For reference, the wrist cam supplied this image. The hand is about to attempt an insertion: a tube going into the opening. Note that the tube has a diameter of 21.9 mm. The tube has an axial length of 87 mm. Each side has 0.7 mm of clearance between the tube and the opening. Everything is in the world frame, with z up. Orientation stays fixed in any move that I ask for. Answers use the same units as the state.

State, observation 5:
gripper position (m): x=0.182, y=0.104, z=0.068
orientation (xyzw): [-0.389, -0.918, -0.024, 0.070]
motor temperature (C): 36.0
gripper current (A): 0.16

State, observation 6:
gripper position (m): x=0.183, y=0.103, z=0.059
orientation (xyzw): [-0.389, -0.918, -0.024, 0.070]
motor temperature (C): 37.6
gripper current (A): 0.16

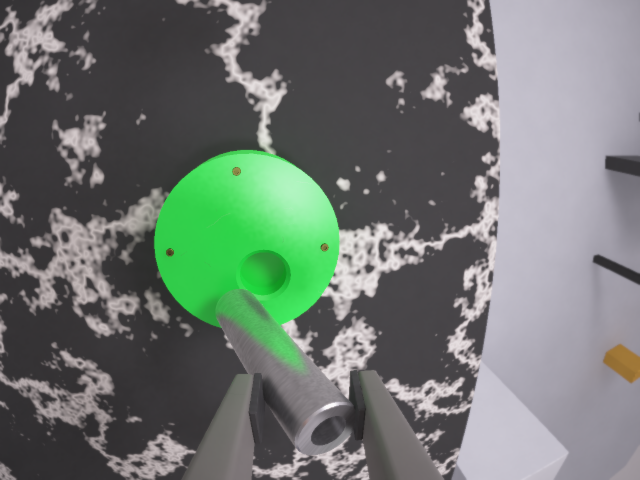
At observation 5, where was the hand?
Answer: x=0.182, y=0.104, z=0.068

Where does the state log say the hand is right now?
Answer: x=0.183, y=0.103, z=0.059

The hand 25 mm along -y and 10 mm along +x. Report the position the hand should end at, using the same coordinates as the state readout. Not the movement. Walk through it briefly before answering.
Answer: Now at x=0.183, y=0.103, z=0.059
Move by x=0.010, y=-0.025, z=0.000
x: 0.183 + 0.010 = 0.193
y: 0.103 - 0.025 = 0.078
z: 0.059 + 0.000 = 0.059
So: x=0.193, y=0.078, z=0.059
